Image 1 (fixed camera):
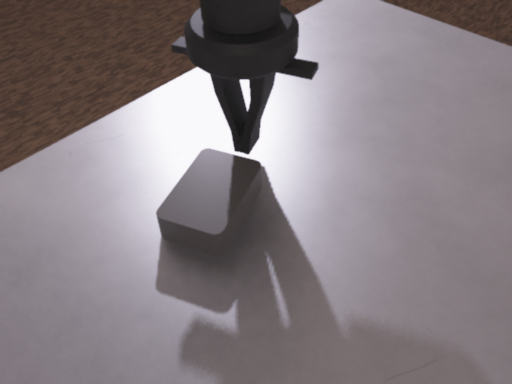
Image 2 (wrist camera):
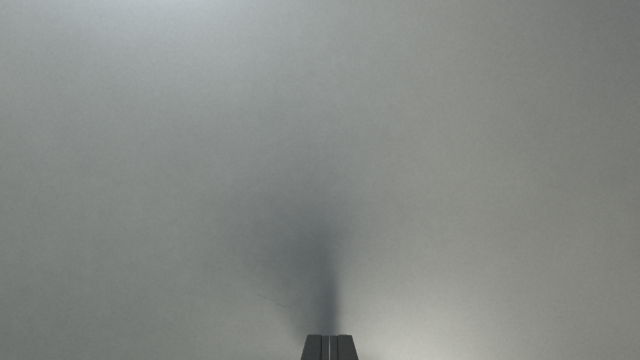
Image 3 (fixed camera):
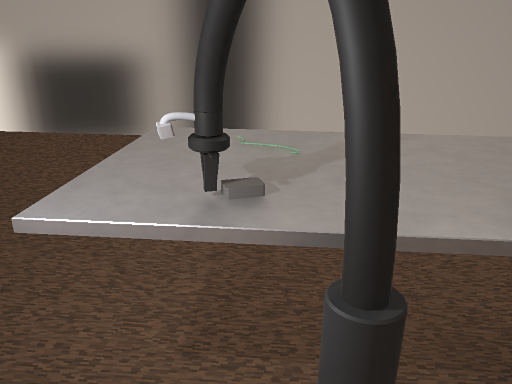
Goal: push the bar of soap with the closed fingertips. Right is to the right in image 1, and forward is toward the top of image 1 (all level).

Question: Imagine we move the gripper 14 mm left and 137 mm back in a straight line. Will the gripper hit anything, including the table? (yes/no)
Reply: yes
